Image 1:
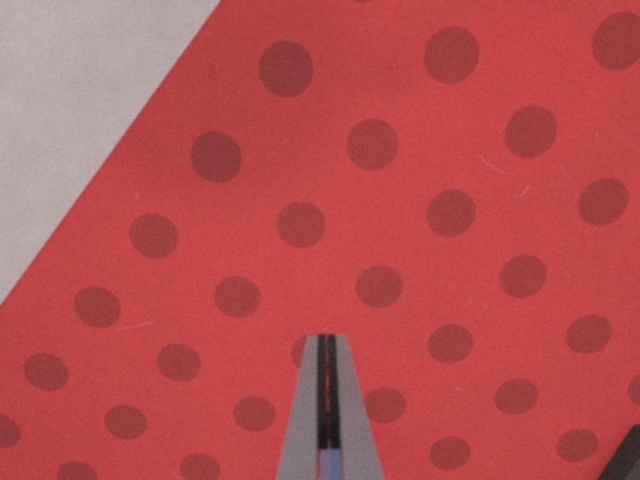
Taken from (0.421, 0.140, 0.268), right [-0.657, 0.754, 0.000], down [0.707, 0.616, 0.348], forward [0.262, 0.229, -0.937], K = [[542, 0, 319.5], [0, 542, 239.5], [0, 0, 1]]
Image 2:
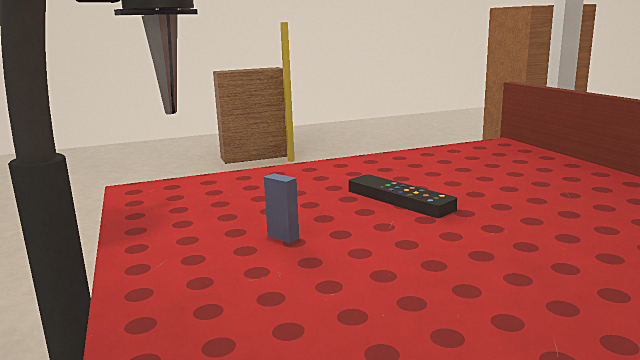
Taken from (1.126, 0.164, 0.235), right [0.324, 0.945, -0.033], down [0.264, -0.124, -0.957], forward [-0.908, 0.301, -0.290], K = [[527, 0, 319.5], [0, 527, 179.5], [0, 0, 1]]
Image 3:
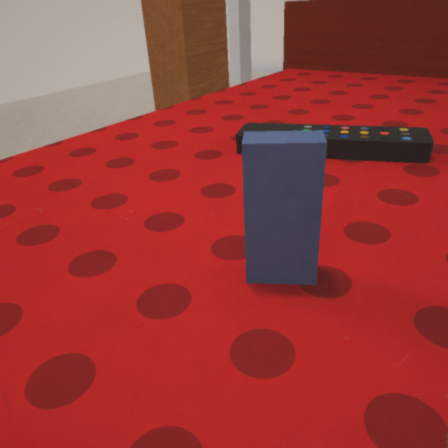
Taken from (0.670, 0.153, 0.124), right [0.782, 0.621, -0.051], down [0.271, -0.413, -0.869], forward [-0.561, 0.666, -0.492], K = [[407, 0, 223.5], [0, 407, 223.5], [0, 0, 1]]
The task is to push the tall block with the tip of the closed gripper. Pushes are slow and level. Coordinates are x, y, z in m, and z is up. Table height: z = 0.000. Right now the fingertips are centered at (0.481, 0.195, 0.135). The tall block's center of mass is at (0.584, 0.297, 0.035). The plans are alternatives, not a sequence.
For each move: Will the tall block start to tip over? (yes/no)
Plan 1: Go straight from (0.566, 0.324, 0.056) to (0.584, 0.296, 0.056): yes
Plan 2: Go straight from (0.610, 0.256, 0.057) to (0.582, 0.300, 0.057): yes
